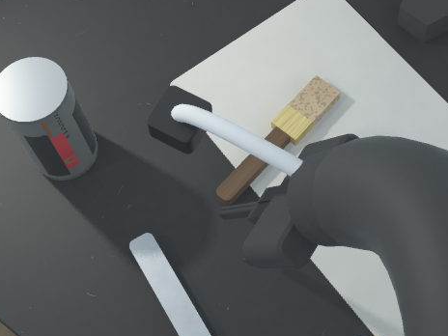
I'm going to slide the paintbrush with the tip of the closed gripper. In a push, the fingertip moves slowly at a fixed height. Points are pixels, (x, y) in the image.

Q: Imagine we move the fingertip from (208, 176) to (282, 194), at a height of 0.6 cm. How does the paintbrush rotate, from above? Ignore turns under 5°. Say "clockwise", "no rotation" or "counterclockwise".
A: counterclockwise
